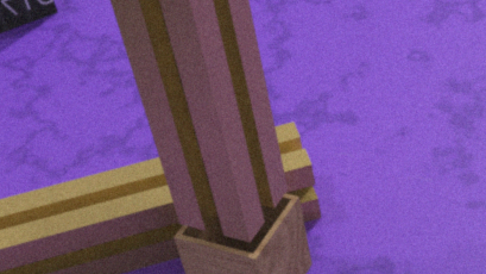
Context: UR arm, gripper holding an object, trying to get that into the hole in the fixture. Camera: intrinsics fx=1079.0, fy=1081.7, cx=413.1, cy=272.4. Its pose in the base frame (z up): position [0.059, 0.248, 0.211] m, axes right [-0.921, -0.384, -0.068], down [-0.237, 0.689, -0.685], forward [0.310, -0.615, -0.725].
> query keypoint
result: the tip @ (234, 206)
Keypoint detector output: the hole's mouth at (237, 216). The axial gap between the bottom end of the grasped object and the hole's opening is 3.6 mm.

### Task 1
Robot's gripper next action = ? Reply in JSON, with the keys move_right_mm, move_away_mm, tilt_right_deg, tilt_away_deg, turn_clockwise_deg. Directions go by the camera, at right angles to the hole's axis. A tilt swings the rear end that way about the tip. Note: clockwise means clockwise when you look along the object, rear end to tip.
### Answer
{"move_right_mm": 0.0, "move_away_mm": 0.0, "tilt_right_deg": 0, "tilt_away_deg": 0, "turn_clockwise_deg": 0}

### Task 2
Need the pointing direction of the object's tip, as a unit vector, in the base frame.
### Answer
[0.00, 0.00, -1.00]

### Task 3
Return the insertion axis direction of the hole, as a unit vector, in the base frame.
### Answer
[0.00, 0.00, -1.00]

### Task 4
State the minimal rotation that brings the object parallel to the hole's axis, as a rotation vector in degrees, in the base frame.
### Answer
[0, 0, 0]
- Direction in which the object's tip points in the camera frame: [0.07, 0.69, 0.73]
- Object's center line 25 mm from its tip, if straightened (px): (214, 128)
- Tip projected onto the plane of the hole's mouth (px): (237, 216)
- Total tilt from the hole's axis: 0°
